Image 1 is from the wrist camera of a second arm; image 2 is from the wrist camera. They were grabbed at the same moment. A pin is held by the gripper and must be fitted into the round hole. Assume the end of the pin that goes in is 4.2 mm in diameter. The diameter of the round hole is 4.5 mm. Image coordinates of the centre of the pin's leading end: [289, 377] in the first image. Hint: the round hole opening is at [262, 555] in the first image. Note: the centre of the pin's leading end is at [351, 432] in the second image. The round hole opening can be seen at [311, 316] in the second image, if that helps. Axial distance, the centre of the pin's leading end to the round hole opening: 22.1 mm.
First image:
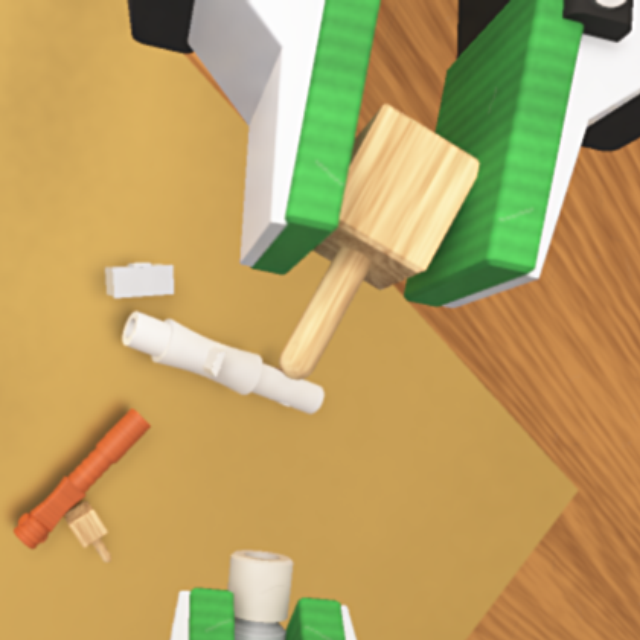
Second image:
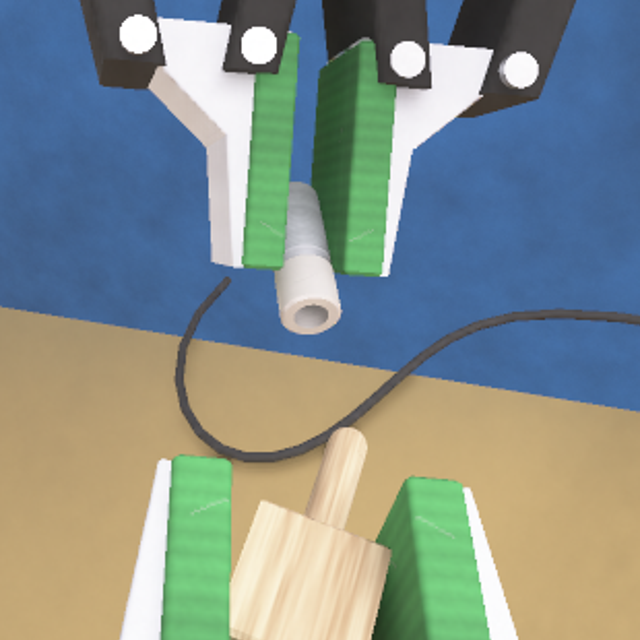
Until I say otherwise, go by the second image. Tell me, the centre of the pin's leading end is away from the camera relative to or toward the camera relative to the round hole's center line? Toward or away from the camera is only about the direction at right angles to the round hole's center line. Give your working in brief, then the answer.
The second image: leading end at [351, 432], round hole at [311, 316]
The first image: leading end at [289, 377], round hole at [262, 555]
Let g be the gap along the axis, d the offset away from the second image's camera, and s the offset to the right in the second image
s ≈ 2.1 mm
In the second image it looks 13.1 mm out along the axis: 0.76 g + 0.65 d - 0.01 s = 13.1
In the first image it looks 20.8 mm out along the axis: 0.99 g + 0.14 d - 0.08 s = 20.8
Solving: g = 22.0 mm, d = -5.5 mm
So: toward
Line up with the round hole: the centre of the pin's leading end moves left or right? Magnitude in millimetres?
left, 2.1 mm
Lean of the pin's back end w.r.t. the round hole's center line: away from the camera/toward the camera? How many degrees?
toward, 9°
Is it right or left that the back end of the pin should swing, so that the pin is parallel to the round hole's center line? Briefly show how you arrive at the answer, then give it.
Leading end at [351, 432]
20 mm back along its center line: [302, 591]
If it were straight, that would be at [386, 610]
The difference has a component of 78.9 px left
At about 10.73 px/mm, that's 78.9 / 10.73 = 7.4 mm
Its back end leans asin(7.4 / 20) = 22° that way, so its leading end points right
So: right
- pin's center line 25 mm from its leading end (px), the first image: [393, 187]
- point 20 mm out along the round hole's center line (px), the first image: [277, 397]
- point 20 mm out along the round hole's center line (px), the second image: [334, 448]
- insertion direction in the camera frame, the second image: [-0.04, -0.71, 0.70]
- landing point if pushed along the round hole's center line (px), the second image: [322, 284]
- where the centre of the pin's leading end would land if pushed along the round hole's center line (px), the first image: [270, 565]
